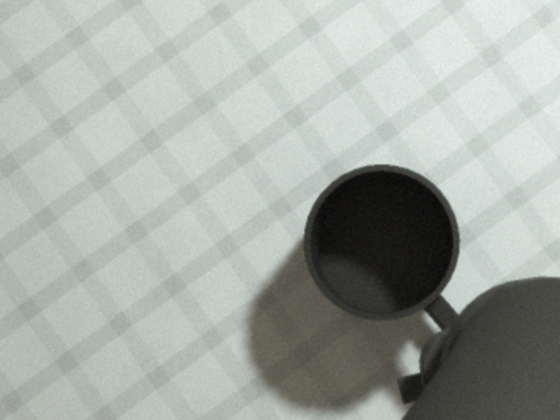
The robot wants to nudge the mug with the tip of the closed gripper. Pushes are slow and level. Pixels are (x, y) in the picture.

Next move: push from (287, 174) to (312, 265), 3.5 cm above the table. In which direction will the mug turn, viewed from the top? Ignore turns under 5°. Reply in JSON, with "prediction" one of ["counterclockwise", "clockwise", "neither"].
{"prediction": "counterclockwise"}

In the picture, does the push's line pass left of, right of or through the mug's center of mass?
Left of it

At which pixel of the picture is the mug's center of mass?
(389, 253)

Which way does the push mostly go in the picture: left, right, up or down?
down
